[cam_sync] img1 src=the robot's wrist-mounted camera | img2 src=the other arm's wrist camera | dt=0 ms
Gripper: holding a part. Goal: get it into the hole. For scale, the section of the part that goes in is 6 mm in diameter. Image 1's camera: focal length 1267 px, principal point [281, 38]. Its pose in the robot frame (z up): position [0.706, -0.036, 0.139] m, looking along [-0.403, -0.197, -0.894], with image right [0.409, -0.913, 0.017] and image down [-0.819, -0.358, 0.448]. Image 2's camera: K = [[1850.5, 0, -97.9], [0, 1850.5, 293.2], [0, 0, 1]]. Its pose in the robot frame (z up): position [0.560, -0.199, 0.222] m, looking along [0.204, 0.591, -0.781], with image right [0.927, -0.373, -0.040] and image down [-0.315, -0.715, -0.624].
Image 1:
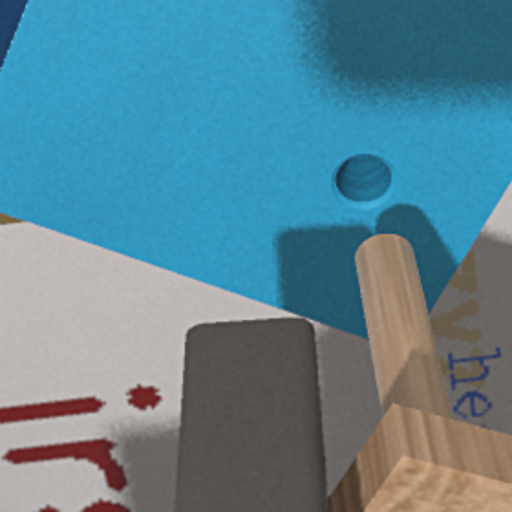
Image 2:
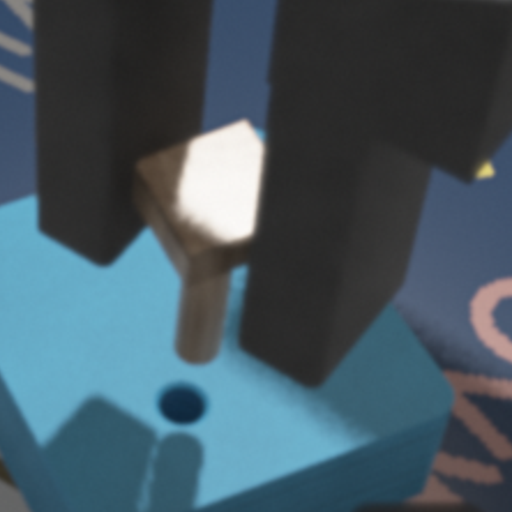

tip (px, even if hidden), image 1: [383, 253]
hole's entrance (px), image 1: [364, 182]
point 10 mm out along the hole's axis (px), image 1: [371, 234]
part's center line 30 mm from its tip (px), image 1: [434, 495]
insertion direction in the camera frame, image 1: [-0.02, -0.45, 0.89]
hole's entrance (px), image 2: [182, 403]
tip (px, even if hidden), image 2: [196, 347]
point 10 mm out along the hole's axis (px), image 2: [188, 358]
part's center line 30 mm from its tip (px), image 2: [215, 210]
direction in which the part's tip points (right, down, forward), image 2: [0.06, 0.54, 0.84]
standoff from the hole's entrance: 13.3 mm
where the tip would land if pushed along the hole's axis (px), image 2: [188, 407]
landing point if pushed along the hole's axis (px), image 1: [372, 181]
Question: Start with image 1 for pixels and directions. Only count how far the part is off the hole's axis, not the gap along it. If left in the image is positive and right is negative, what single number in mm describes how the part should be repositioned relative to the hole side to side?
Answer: +1.0 mm
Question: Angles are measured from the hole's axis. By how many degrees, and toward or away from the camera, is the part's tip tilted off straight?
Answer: 5 degrees, toward the camera.
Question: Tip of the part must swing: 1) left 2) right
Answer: 2
